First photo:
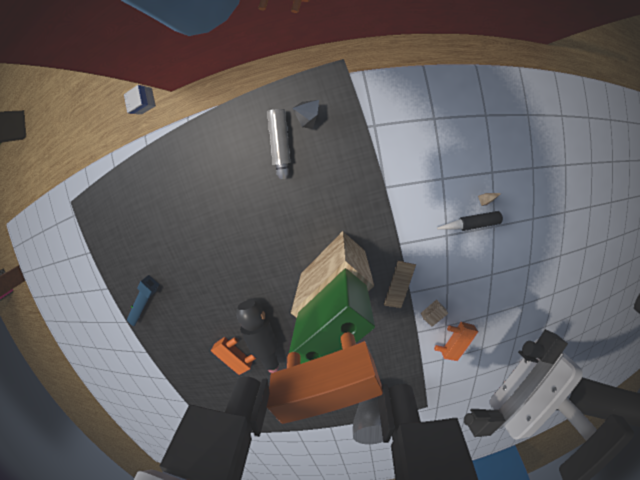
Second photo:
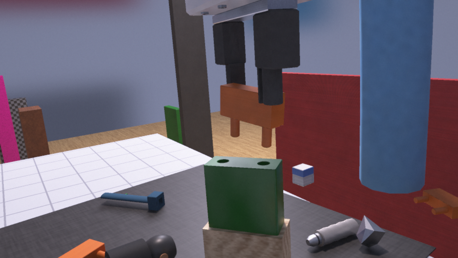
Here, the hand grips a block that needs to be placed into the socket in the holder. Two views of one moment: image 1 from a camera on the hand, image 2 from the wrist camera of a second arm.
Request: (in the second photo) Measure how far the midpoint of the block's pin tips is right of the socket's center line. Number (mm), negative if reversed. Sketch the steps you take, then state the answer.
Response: Leading end at (250, 141), socket at (242, 162)
Gap along the axis ≈ 12.1 mm
Pushed straight in, it lands at (251, 158)
Its miss has a component of 8.4 px right
Scale that way ≈ 1.5 px/mm
Offset = 8.4 / 1.5 = 5.6 mm
Answer: 5.6
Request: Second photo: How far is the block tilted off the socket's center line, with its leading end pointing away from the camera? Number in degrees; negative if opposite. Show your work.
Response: If it were straight, the block would be seen about 75° from end-on
It's seen about 70° from end-on
Its back end leans 75 - 70 = 5° towards the camera, so its leading end points away from the camera
Answer: 5
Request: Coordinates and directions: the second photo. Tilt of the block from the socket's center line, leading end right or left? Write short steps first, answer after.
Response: Leading end at (250, 141)
30 mm back along its center line: (250, 97)
If it were straight, that would be at (247, 96)
The difference has a component of 3.2 px right
At about 1.55 px/mm, that's 3.2 / 1.55 = 2.1 mm
Its back end leans asin(2.1 / 30) = 4° that way, so its leading end points left
Answer: Left
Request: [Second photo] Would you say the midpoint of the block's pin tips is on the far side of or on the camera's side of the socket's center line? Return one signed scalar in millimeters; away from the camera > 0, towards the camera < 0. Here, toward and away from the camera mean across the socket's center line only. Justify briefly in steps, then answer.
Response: The second photo: leading end at (250, 141), socket at (242, 162)
The first photo: leading end at (320, 347), socket at (329, 343)
Let g be the gap along the axis, d the offset away from the second photo's camera, and s the offset to the right in the second photo
s ≈ 5.6 mm
In the second photo it looks 13.8 mm out along the axis: 0.95 g + 0.32 d = 13.8
In the first photo it looks -4.6 mm across the axis (right is positive): -0.92 d + 0.39 s = -4.6
Solving: g = 12.0 mm, d = 7.4 mm
Answer: 7.4
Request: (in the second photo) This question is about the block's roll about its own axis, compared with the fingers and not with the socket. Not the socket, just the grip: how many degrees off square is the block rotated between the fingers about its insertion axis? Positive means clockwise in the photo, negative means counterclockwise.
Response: -25°
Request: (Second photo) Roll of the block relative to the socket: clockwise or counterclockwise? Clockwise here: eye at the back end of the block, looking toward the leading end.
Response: Clockwise
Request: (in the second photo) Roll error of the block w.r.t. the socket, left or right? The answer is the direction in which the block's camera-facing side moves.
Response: Left
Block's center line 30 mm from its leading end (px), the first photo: (324, 393)
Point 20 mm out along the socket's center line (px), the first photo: (328, 370)
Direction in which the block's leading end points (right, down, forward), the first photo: [-0.05, -0.30, 0.95]
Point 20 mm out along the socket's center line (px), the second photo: (241, 132)
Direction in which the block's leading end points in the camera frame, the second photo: [0.00, 0.95, 0.31]
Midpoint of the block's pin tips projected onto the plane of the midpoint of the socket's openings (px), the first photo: (321, 331)
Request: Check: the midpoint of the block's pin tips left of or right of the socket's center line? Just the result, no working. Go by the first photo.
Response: Left
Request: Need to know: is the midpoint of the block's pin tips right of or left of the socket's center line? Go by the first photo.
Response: Left
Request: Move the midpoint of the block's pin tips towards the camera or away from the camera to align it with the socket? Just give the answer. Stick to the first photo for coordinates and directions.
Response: Away
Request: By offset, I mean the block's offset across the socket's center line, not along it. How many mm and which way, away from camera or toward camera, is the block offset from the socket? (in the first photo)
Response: 7.9 mm toward the camera.
